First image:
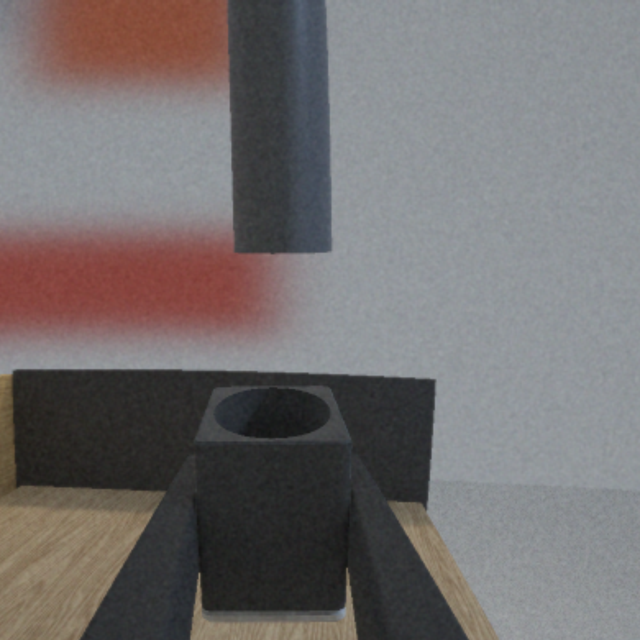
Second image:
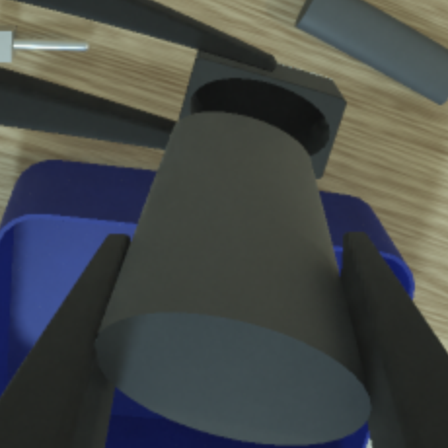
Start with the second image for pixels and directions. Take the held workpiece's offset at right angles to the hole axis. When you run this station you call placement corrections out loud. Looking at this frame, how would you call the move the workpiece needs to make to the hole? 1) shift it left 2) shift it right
2
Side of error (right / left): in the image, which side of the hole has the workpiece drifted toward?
Left
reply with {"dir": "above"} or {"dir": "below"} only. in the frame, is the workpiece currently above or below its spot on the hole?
{"dir": "below"}
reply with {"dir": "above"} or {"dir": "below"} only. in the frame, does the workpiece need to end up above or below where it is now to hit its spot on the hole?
{"dir": "above"}
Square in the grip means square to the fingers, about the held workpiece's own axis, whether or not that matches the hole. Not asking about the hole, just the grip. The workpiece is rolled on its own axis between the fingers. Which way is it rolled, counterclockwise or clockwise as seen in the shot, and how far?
Clockwise, 17°
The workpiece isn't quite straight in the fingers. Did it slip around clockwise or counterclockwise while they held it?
It slipped around clockwise, 17 degrees.
